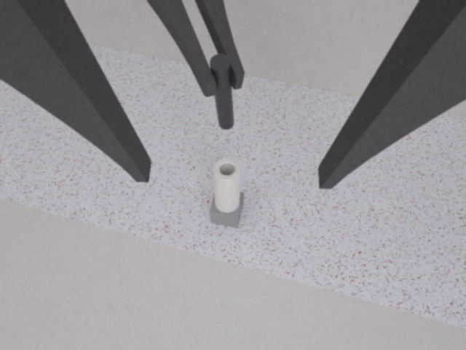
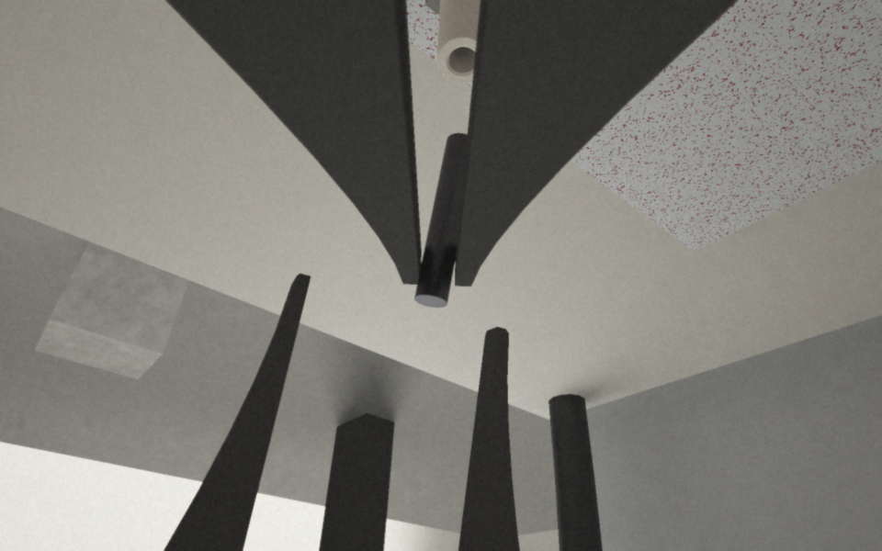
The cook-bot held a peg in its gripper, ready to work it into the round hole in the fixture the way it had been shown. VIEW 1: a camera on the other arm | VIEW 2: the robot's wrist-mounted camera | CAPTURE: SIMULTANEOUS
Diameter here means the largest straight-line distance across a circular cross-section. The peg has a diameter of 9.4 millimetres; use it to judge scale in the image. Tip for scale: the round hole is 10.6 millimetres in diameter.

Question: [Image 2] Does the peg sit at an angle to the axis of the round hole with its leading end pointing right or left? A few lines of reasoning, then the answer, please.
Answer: Leading end at (461, 142)
50 mm back along its center line: (433, 286)
If it were straight, that would be at (459, 270)
The difference has a component of 26.4 px left
At about 3.67 px/mm, that's 26.4 / 3.67 = 7.2 mm
Its back end leans asin(7.2 / 50) = 8° that way, so its leading end points right
=> right

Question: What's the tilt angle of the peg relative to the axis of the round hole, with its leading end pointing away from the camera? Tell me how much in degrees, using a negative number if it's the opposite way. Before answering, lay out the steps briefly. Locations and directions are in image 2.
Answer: Leading end at (461, 142)
50 mm back along its center line: (433, 286)
If it were straight, that would be at (459, 270)
The difference has a component of 21.2 px farther from the camera
At about 2.1 px/mm, that's 21.2 / 2.1 = 10.1 mm
Its back end leans asin(10.1 / 50) = 12° that way, so its leading end points closer to the camera
=> -12
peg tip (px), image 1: (226, 122)
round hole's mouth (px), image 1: (227, 168)
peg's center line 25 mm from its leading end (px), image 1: (223, 99)
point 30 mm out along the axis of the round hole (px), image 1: (227, 139)
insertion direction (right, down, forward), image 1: [-0.01, 0.57, 0.82]
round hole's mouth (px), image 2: (463, 61)
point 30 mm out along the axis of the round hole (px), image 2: (462, 114)
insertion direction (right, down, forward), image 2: [0.04, -0.81, 0.58]
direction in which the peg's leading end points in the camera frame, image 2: [0.17, -0.90, 0.39]
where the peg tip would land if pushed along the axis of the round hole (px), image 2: (462, 60)
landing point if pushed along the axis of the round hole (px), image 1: (226, 168)
